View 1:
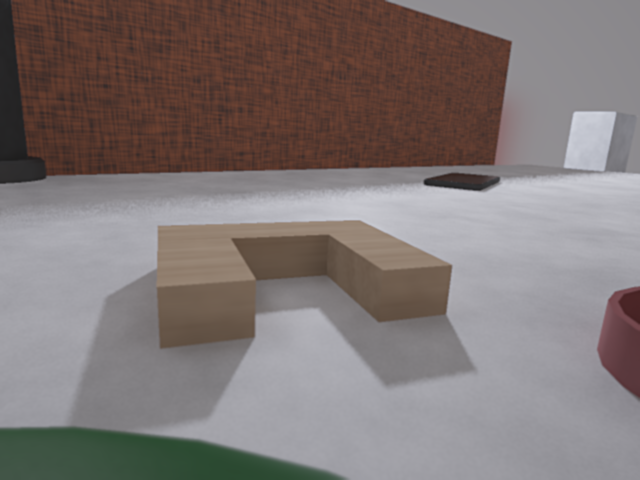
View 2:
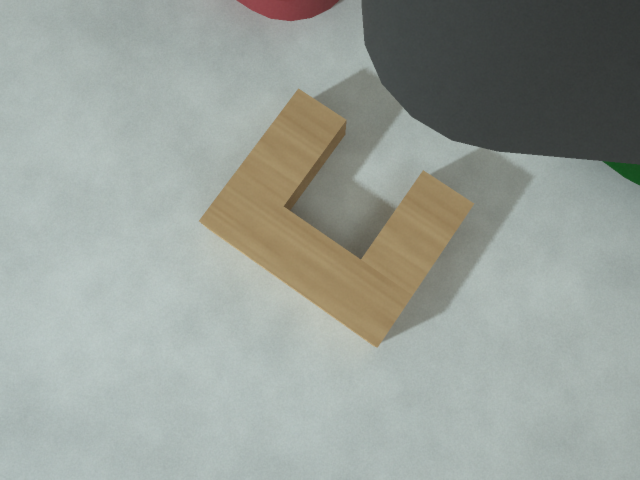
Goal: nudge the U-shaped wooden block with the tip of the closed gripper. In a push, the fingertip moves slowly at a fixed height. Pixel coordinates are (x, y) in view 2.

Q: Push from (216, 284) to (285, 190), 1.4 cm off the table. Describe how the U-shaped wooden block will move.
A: It slides, and turns clockwise by about 30° (seen from above).
